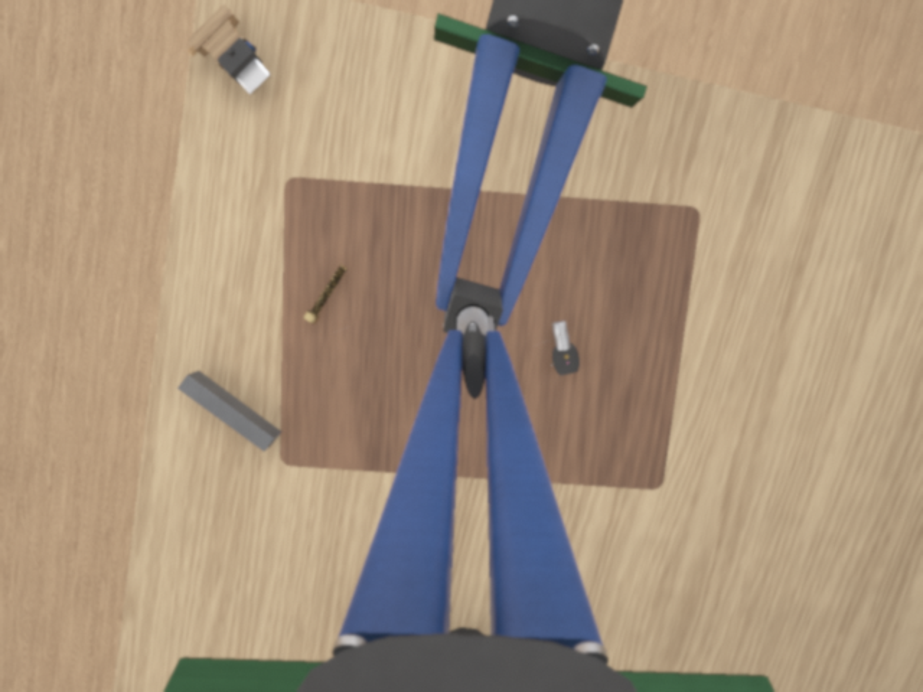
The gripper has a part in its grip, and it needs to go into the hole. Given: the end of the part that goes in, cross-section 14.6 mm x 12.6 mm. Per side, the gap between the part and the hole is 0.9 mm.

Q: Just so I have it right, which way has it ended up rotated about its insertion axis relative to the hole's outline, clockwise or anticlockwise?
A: Anticlockwise

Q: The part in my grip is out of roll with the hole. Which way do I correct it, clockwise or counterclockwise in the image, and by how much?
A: Clockwise, by 19°.

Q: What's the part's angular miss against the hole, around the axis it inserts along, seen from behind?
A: 19 degrees counterclockwise

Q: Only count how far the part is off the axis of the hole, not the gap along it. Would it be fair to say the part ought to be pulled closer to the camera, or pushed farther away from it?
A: pushed

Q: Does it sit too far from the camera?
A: No.
